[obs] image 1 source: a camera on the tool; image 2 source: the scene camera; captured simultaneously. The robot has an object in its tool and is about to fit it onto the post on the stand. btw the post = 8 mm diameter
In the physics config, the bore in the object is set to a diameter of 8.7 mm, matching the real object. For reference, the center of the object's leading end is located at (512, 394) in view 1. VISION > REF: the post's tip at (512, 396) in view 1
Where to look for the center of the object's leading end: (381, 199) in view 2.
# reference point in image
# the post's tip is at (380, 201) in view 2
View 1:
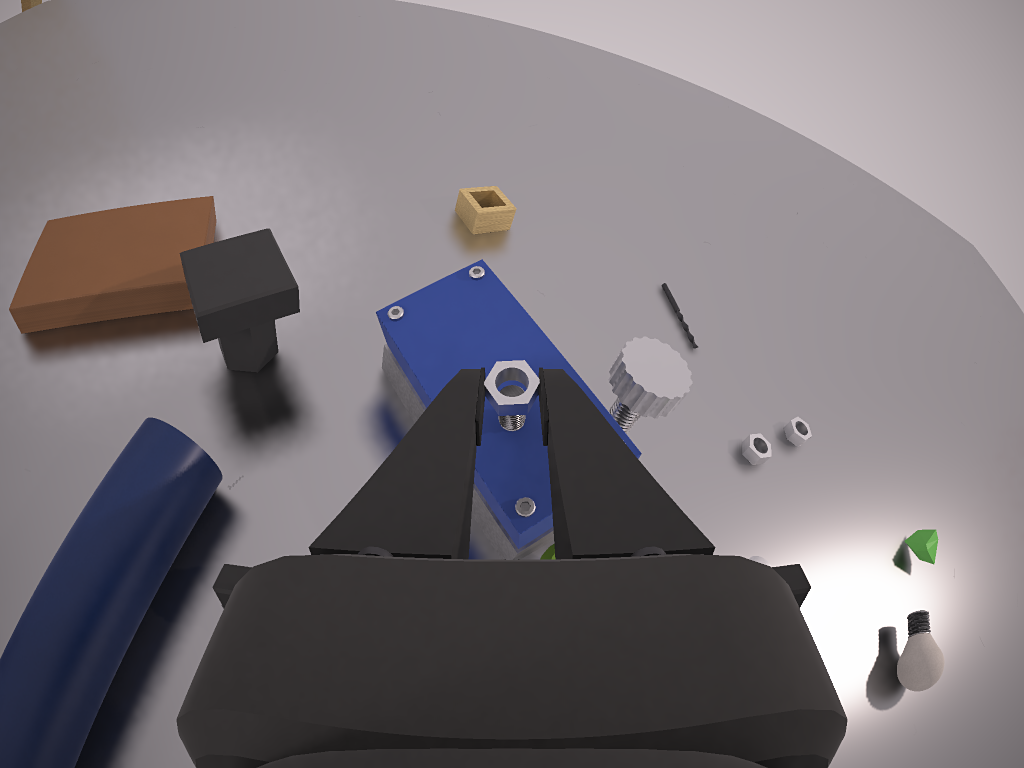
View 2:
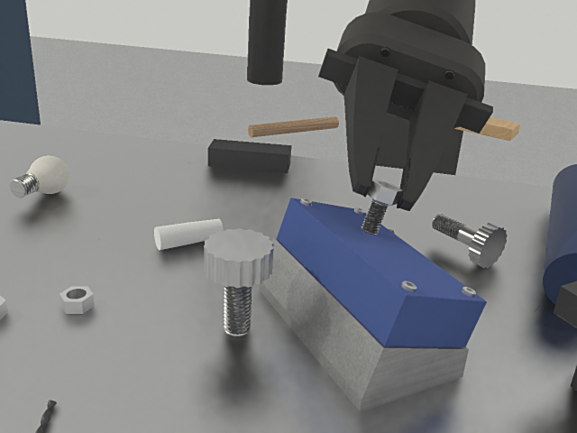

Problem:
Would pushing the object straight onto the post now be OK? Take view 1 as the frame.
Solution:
Yes. It's lined up and straight, so slide it straight on.
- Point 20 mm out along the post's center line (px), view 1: (512, 357)
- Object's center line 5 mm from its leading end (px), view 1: (512, 385)
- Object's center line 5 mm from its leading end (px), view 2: (385, 189)
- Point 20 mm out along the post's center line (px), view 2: (397, 159)
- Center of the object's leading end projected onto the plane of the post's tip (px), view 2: (380, 201)
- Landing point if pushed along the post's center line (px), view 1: (512, 396)

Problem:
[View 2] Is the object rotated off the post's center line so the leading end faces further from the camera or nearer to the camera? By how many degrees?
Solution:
0°
